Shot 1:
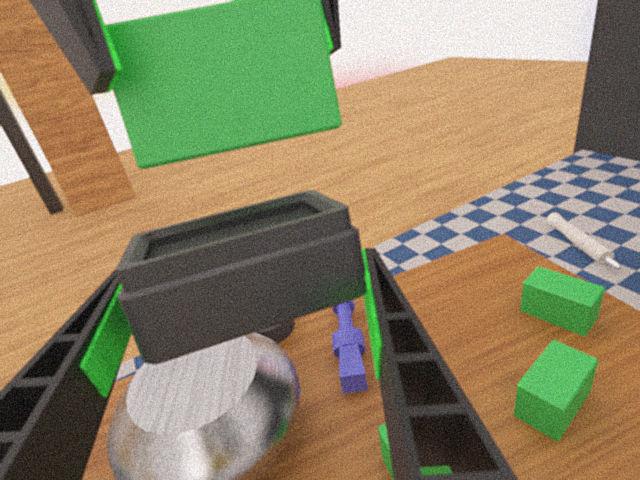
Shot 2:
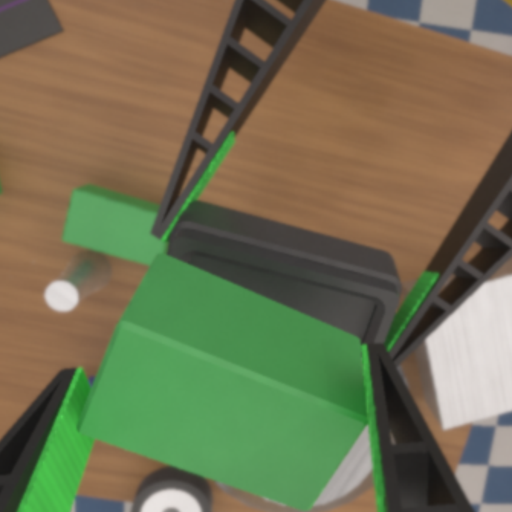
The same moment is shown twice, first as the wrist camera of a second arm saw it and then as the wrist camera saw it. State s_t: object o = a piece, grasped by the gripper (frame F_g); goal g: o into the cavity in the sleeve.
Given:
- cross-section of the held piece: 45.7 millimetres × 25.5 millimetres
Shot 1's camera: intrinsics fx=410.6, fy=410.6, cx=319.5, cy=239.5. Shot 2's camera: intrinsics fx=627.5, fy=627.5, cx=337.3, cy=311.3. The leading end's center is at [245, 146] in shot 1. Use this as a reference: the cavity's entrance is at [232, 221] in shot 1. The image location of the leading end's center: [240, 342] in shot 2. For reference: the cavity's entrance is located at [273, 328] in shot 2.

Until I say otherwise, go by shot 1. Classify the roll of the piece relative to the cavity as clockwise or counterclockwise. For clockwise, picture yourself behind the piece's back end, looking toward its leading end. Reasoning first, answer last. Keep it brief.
Across its leading end, its midline runs from [156, 165] to [331, 128]
Matched to the cavity, that would run from [153, 166] to [328, 128]
So it's rolled about 10° clockwise
Answer: Clockwise

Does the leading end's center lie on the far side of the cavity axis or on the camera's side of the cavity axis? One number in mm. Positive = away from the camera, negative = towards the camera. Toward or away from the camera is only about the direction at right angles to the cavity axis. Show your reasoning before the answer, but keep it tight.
Shot 1: leading end at [245, 146], cavity at [232, 221]
Shot 2: leading end at [240, 342], cavity at [273, 328]
Let g be the gap along the axis, d the offset away from shot 1's camera, and s the offset to the right in shot 1
s ≈ 7.9 mm
In shot 1 it looks 17.2 mm out along the axis: 0.98 g + 0.22 d - 0.01 s = 17.2
In shot 2 it looks 3.7 mm out along the axis: 0.49 g + 0.85 d - 0.2 s = 3.7
Solving: g = 18.7 mm, d = -4.5 mm
Answer: -4.5

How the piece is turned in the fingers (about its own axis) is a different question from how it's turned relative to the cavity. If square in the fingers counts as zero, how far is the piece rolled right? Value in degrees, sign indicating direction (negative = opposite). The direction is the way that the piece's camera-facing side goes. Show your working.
Across its leading end, its midline runs from [156, 165] to [331, 128]
Square in the fingers, that would run from [157, 166] to [314, 130]
So it's rolled about 32° left
Answer: -32

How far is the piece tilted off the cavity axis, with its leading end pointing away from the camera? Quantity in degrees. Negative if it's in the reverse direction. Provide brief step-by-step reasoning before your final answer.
If it were straight, the piece would be seen about 87° from end-on
It's seen about 88° from end-on
Its back end leans 88 - 87 = 1° away from the camera, so its leading end points towards the camera
Answer: -1

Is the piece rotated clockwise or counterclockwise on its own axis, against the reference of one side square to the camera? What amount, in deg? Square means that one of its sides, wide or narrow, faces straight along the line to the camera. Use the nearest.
Clockwise, 3 deg

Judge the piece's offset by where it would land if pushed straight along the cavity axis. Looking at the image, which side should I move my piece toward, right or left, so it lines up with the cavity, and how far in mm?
Left, 7.9 mm
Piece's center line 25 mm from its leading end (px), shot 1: [218, 37]
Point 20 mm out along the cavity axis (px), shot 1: [212, 147]
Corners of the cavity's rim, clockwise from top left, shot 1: [147, 233], [301, 194], [328, 208], [137, 260]
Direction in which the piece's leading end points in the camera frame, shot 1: [0.19, 0.94, 0.28]
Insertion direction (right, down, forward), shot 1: [0.19, 0.93, 0.31]
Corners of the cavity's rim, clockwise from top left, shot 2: [189, 256], [379, 305], [347, 391], [169, 351]
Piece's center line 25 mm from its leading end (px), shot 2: [224, 415]
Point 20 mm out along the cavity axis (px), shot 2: [268, 373]
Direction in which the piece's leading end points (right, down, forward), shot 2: [-0.02, -0.48, 0.88]
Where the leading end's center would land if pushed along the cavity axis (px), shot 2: [248, 302]
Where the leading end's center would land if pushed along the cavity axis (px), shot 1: [262, 218]

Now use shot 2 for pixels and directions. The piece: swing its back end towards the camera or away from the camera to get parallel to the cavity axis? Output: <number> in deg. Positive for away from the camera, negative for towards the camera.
-1
